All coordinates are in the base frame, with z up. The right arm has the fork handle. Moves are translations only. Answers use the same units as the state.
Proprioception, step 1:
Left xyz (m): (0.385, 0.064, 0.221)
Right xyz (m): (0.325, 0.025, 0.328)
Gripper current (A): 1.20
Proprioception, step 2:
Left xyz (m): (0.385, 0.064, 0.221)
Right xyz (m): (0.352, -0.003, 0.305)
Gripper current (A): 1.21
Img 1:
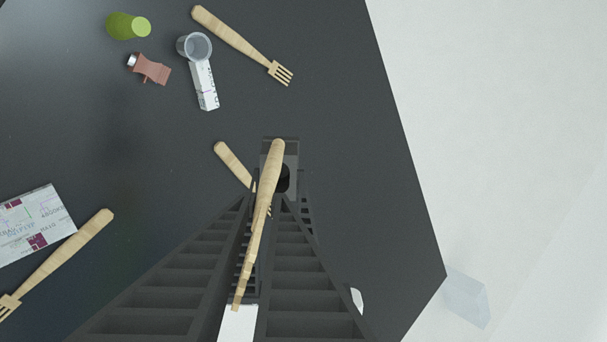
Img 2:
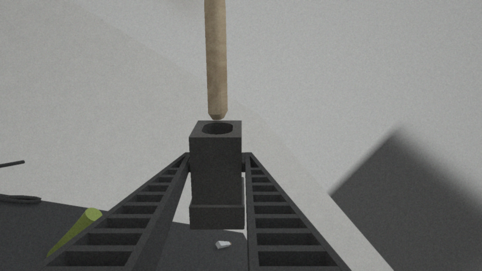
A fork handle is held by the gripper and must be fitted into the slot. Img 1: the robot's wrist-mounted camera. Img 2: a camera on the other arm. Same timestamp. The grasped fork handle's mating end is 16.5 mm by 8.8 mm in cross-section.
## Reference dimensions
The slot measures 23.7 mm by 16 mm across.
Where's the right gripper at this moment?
(0.352, -0.003, 0.305)

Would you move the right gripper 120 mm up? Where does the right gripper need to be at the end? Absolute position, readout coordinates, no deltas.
(0.352, -0.003, 0.425)

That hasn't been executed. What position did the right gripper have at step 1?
(0.325, 0.025, 0.328)
